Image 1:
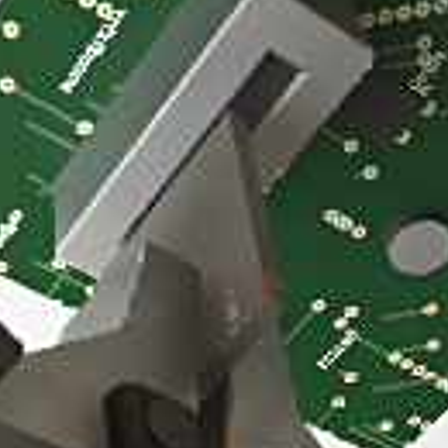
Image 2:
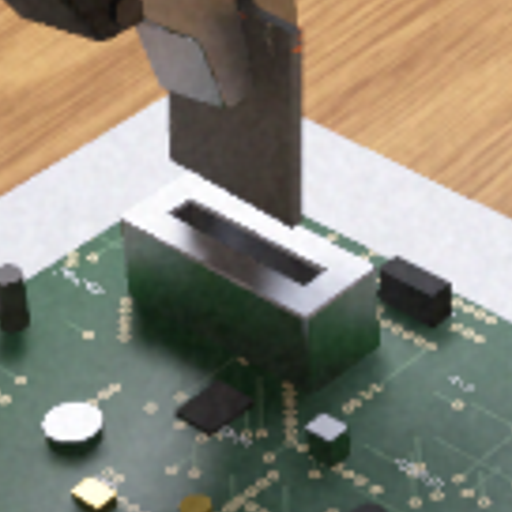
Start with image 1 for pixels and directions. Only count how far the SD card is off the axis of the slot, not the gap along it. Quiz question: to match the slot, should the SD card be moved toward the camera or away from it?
Toward it

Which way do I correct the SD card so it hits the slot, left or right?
right

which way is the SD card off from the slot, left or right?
left

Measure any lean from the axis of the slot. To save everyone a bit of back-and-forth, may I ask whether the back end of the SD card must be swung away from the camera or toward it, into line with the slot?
Away

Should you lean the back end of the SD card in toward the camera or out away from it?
away
